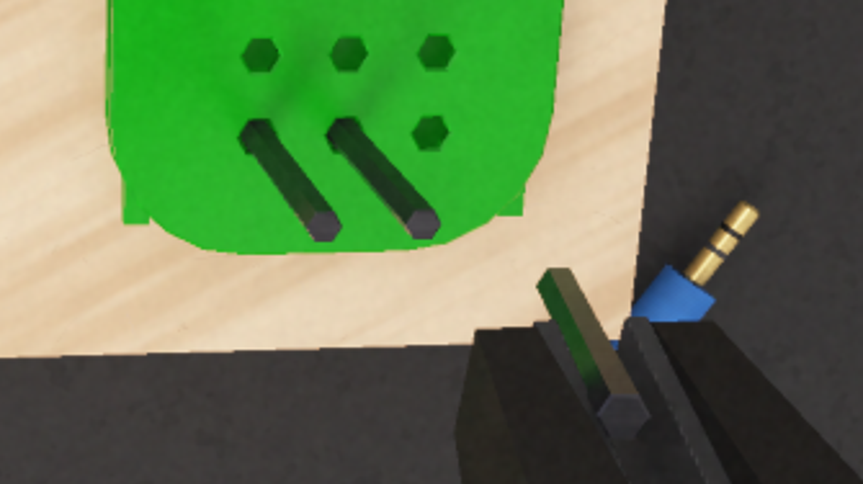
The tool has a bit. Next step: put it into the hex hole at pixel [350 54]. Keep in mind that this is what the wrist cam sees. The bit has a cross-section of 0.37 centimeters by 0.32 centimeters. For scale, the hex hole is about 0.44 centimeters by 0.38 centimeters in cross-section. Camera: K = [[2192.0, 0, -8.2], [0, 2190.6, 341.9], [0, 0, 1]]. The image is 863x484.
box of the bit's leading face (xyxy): [536, 266, 578, 304]
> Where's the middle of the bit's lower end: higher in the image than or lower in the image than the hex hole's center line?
lower
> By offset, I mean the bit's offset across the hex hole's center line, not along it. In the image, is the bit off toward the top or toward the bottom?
Bottom
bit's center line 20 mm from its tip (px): (588, 347)
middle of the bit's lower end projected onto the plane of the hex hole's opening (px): (363, 87)
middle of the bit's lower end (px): (557, 285)
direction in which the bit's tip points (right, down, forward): [0.13, -0.26, 0.96]
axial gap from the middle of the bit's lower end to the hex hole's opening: 68 mm
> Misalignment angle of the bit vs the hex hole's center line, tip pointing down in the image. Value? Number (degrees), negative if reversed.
6
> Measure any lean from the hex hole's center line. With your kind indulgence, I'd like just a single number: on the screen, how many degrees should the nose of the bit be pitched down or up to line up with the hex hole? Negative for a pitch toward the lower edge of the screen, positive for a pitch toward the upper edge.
+6°
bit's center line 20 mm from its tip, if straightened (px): (642, 372)
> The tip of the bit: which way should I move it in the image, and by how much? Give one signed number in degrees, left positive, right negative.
12°
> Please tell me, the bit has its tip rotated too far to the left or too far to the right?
Too far to the right.
